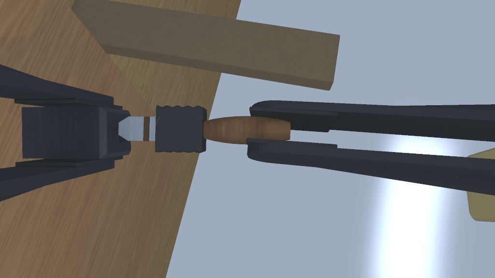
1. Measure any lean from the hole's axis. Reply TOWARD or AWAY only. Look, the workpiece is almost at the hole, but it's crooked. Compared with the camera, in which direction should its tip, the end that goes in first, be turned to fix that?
AWAY

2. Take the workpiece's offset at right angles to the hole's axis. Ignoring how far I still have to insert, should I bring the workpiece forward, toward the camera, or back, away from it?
I should bring it back.

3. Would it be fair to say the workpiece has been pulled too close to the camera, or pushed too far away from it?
pulled

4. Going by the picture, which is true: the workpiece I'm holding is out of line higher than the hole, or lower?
higher
